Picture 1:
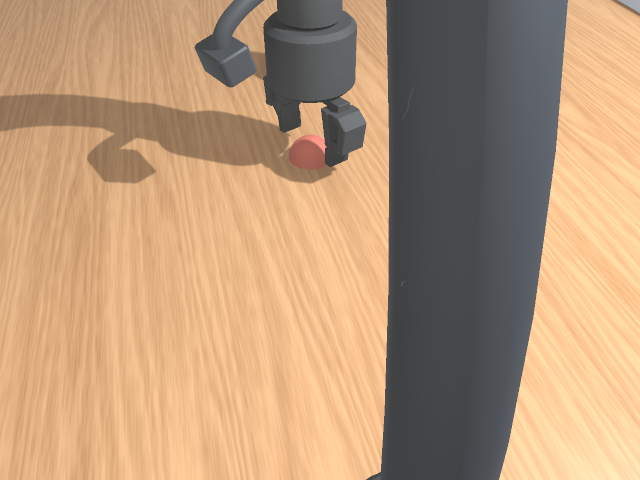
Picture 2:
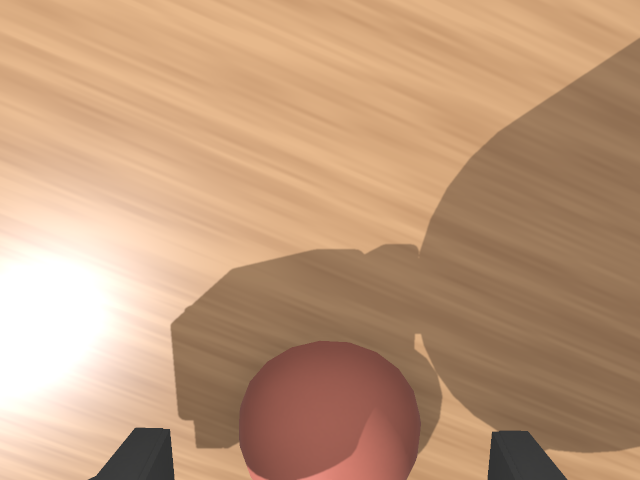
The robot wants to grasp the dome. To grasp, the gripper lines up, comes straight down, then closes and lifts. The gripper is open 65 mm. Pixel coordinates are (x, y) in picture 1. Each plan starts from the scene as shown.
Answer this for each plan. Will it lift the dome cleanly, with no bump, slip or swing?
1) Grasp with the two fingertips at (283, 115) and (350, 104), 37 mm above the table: No
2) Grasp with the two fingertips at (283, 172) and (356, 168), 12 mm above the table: No
